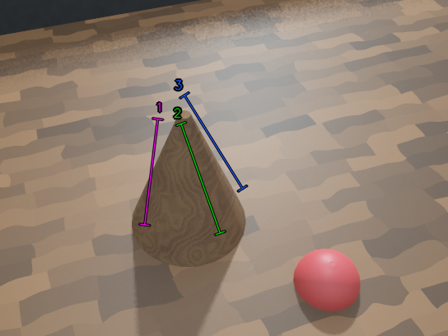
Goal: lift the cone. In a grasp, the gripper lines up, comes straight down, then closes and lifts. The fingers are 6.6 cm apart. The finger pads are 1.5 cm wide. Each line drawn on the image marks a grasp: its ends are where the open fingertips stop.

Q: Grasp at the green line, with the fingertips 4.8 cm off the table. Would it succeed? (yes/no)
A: yes
